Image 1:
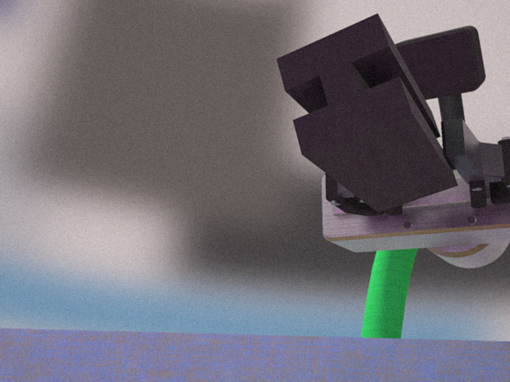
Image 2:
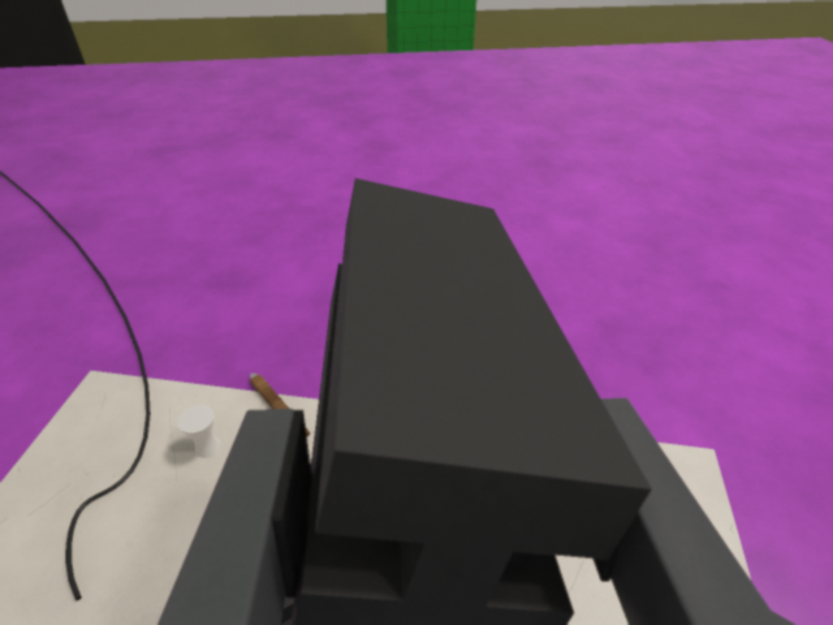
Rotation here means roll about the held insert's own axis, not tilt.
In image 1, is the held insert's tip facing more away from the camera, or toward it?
toward

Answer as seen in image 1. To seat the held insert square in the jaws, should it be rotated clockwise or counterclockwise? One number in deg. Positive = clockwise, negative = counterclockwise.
14

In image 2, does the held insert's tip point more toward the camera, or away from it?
away
